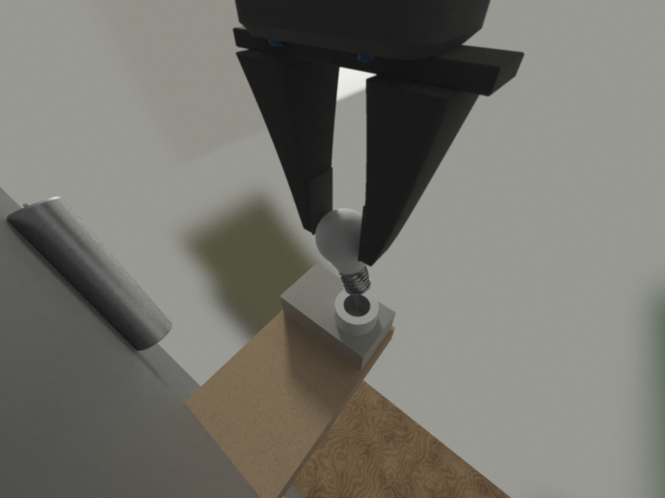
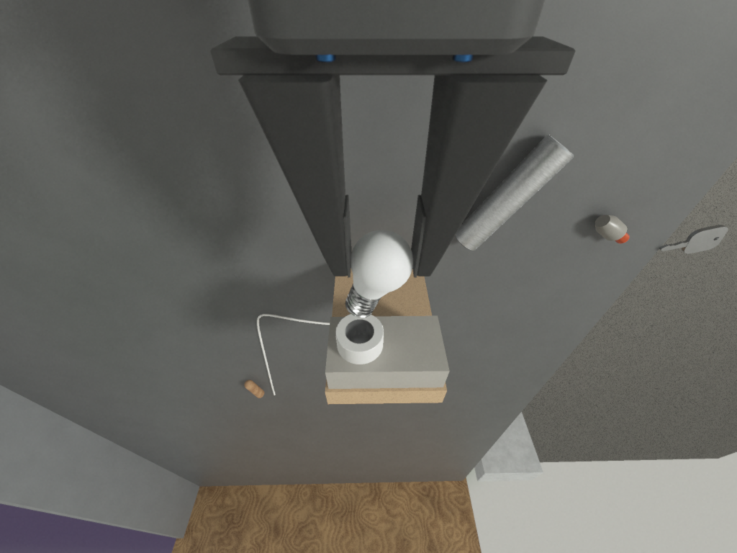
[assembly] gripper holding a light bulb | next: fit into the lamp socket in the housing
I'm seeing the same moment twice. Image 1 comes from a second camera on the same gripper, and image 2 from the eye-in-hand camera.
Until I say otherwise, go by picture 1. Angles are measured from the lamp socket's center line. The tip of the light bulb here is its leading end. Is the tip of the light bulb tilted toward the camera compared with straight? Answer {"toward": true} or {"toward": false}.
{"toward": true}

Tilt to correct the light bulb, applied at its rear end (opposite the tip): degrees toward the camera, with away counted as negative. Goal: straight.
10°

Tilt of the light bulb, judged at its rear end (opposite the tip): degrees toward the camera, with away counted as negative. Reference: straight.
-10°

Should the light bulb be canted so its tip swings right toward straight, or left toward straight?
Left

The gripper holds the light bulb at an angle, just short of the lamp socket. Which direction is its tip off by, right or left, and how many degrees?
Right, 17 degrees

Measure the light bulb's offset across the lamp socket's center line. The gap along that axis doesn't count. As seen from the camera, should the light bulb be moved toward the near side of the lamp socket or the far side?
far

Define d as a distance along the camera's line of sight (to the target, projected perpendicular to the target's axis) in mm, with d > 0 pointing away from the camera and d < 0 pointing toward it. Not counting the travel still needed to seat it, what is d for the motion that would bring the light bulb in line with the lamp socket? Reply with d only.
1.3

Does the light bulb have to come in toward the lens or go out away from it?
out
